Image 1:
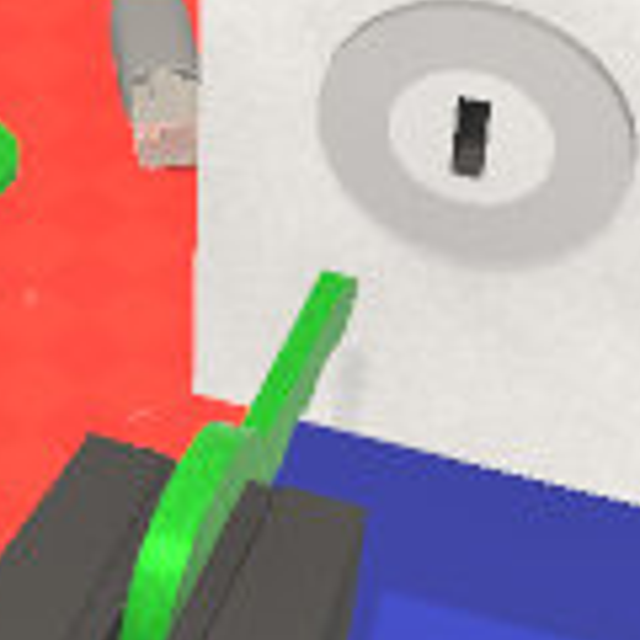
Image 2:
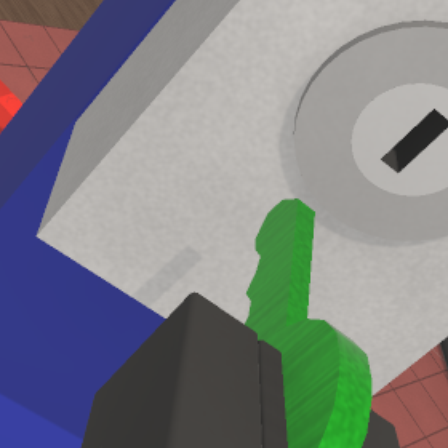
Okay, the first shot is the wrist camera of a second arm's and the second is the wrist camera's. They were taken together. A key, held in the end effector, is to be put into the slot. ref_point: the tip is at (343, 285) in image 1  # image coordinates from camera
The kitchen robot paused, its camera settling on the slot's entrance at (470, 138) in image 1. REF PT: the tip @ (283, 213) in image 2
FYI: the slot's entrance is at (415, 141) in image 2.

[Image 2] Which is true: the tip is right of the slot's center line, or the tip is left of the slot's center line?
Left
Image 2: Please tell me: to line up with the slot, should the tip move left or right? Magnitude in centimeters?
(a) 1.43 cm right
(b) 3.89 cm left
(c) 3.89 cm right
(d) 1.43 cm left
a
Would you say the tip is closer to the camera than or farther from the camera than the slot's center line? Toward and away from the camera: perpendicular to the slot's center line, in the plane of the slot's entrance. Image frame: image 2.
Farther
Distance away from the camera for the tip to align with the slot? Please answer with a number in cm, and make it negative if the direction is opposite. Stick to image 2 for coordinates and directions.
-0.37
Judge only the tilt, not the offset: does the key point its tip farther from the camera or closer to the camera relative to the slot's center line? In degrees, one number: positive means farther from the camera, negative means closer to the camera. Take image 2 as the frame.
1
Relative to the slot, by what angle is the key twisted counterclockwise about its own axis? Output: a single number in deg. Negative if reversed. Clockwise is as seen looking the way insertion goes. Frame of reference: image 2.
-1
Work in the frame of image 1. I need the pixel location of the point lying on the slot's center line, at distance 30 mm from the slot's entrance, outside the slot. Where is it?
(371, 373)
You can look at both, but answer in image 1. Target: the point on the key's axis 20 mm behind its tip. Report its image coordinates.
(265, 439)
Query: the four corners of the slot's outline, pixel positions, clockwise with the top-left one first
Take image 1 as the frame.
(458, 95), (491, 102), (482, 180), (450, 173)
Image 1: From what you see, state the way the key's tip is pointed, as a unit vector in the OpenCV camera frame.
[0.46, -0.62, 0.64]
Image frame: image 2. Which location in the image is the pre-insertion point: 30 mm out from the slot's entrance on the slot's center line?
(434, 318)
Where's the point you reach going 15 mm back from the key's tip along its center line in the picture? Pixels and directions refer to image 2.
(273, 298)
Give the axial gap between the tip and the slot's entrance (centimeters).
0.76
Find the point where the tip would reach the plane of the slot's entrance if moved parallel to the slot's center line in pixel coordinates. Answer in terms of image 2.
(285, 174)
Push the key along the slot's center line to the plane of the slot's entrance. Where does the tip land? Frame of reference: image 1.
(368, 230)
